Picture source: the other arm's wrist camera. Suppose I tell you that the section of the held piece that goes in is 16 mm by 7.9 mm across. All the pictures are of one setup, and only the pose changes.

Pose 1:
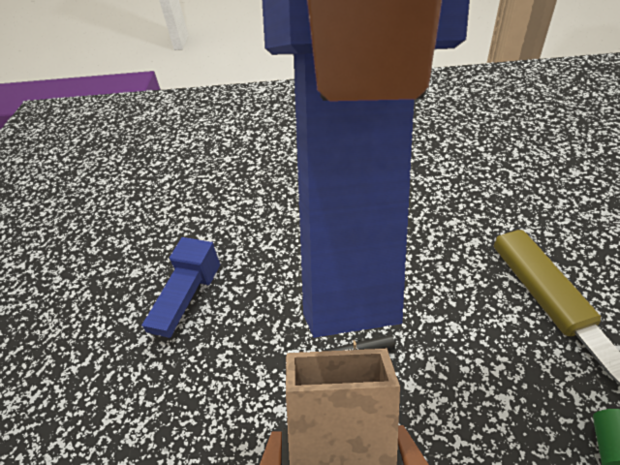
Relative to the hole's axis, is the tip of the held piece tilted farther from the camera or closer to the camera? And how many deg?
2° farther

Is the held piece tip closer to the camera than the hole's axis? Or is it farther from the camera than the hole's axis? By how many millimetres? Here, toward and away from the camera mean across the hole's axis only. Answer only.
0 mm

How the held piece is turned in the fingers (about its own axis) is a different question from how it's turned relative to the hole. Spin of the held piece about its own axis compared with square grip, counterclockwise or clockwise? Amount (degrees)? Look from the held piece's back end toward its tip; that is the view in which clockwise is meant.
20° counterclockwise

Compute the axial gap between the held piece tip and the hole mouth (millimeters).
11

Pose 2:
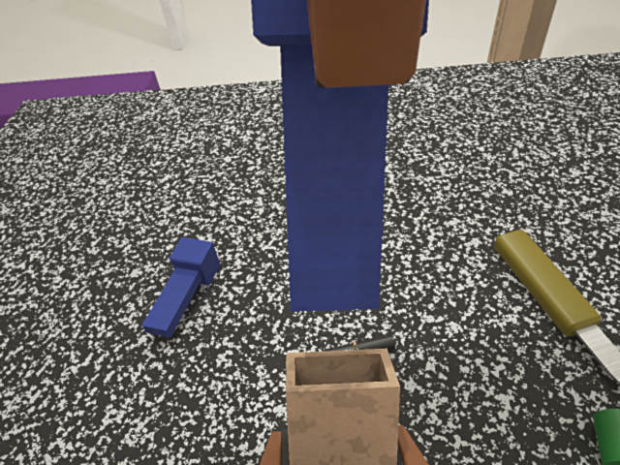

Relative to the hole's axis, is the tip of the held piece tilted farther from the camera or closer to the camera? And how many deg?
3° farther

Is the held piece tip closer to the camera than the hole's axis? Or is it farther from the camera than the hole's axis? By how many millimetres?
4 mm farther

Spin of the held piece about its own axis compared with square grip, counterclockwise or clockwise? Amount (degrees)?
0°

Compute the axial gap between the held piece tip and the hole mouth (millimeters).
12

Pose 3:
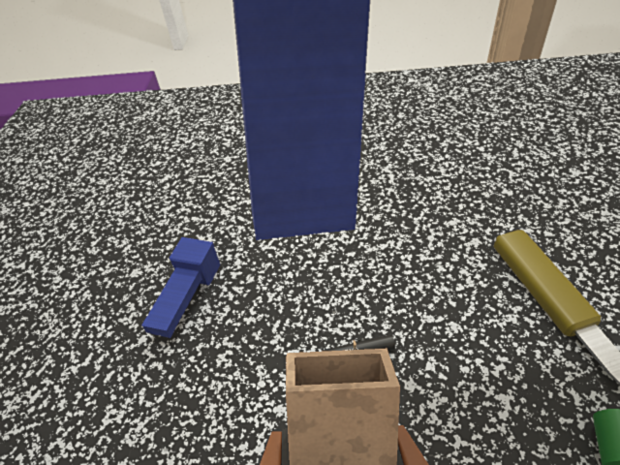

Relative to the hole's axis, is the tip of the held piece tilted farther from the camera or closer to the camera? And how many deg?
16° farther

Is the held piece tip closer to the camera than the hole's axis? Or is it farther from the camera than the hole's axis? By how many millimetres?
1 mm closer

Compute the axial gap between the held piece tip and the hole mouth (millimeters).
29

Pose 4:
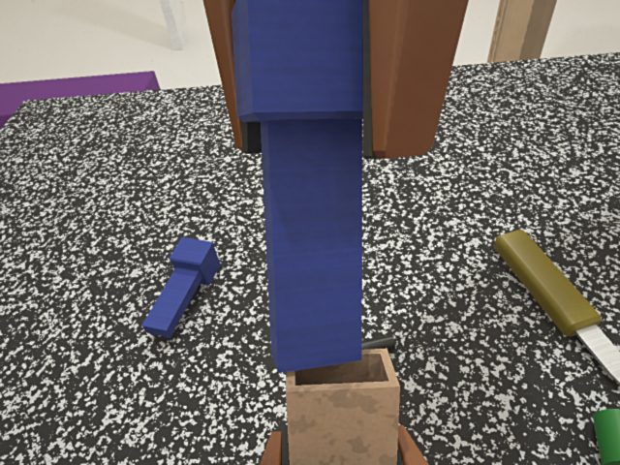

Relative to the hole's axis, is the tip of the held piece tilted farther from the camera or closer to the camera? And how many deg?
6° closer

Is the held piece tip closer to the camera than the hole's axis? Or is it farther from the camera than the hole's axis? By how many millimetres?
3 mm farther

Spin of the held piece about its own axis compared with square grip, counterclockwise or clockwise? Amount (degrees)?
28° clockwise

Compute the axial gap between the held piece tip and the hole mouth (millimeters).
1

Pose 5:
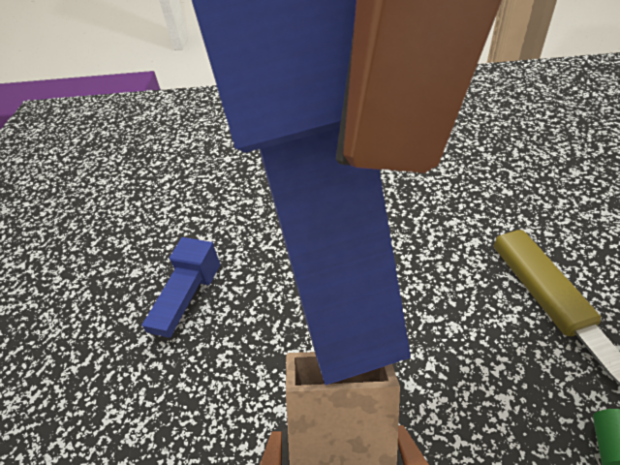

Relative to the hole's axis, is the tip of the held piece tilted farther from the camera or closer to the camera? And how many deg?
6° farther

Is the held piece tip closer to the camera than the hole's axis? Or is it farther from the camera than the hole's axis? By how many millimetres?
0 mm

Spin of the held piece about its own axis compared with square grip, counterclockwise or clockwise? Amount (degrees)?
11° clockwise

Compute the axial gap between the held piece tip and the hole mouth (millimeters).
3

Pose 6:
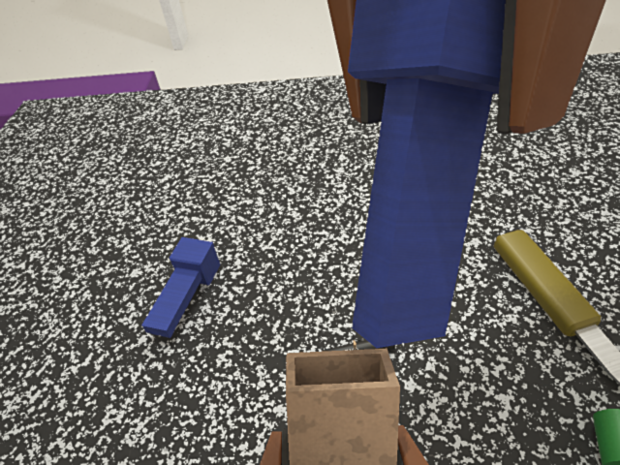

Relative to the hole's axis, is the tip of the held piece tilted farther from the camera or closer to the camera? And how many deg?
6° closer

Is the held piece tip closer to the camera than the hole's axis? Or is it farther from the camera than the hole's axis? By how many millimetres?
4 mm farther

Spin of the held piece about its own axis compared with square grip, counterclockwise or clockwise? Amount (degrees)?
12° clockwise

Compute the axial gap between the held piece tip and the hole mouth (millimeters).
6
